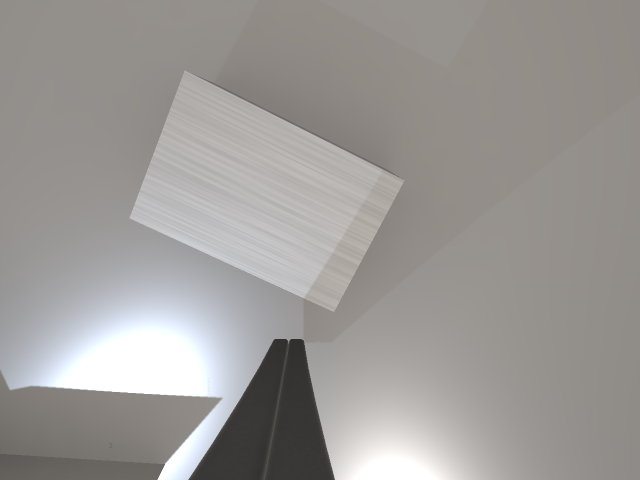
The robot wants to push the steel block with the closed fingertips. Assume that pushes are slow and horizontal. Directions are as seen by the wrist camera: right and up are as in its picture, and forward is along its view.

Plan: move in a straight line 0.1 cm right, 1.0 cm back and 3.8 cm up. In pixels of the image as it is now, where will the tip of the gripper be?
(290, 227)

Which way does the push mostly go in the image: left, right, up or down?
up

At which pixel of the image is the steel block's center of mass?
(271, 192)

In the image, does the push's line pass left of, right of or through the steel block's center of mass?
Right of it

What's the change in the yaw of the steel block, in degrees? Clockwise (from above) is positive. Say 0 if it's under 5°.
-27
